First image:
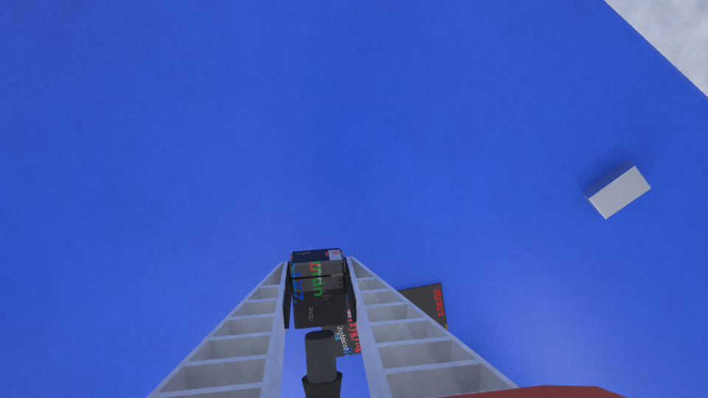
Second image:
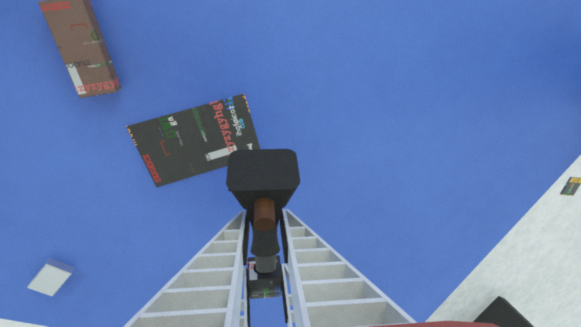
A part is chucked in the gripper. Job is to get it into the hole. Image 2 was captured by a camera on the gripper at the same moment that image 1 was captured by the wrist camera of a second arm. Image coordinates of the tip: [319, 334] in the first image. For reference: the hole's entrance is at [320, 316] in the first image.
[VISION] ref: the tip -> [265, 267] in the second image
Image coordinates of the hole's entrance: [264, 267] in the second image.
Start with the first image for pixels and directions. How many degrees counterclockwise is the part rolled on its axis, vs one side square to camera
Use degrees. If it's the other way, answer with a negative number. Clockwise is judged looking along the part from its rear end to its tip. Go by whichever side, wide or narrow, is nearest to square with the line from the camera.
-2
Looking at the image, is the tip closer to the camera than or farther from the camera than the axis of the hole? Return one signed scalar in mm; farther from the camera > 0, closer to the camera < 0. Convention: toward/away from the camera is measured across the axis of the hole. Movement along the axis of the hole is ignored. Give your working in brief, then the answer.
The first image: tip at [319, 334], hole at [320, 316]
The second image: tip at [265, 267], hole at [264, 267]
Let g be the gap along the axis, d the offset away from the first image's camera, and s the offset to the right in the first image
s ≈ -0.8 mm
In the first image it looks 6.6 mm out along the axis: 0.88 g - 0.47 d = 6.6
In the second image it looks -0.3 mm out along the axis: 0.49 g + 0.87 d - 0.03 s = -0.3
Solving: g = 5.6 mm, d = -3.5 mm
Final answer: -3.5
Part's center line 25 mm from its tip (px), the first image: [323, 391]
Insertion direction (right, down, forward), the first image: [-0.04, -0.98, -0.20]
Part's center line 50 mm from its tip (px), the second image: [264, 213]
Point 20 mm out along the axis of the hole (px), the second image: [263, 248]
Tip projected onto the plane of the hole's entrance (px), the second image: [265, 272]
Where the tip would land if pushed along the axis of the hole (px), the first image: [318, 321]
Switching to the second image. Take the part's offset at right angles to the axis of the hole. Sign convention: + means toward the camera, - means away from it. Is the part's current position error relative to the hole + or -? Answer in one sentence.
The error is +.
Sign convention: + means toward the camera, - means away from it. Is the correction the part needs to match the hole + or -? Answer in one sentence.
The correction is -.
